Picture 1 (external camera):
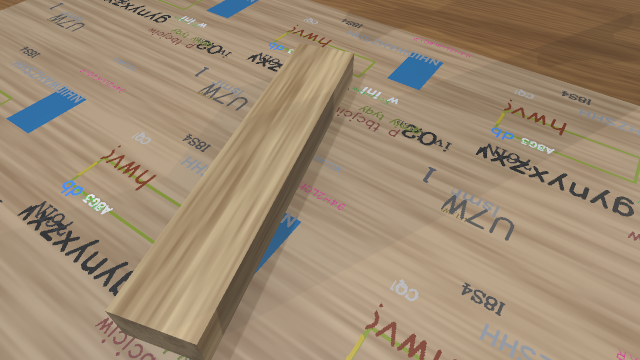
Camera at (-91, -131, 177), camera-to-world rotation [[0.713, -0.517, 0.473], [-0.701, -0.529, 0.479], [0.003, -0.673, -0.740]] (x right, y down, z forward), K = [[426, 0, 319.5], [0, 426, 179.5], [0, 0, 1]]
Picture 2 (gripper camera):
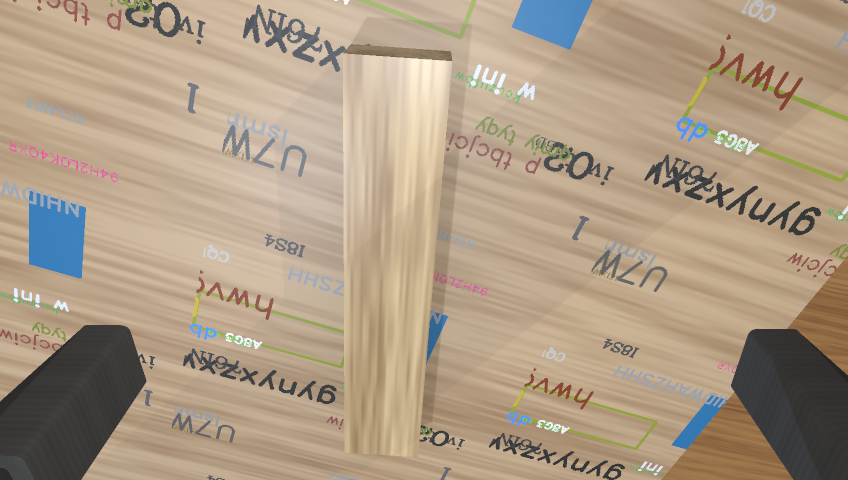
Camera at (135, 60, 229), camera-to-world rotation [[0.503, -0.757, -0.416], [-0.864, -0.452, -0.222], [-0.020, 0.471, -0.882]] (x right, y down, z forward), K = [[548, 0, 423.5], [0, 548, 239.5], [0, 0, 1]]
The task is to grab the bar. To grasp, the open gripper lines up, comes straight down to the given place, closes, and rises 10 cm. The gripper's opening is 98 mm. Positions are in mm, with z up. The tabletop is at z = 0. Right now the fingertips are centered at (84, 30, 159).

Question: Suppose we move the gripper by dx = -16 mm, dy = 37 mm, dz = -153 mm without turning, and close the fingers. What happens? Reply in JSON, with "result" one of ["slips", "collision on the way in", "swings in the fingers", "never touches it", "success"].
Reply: {"result": "success"}
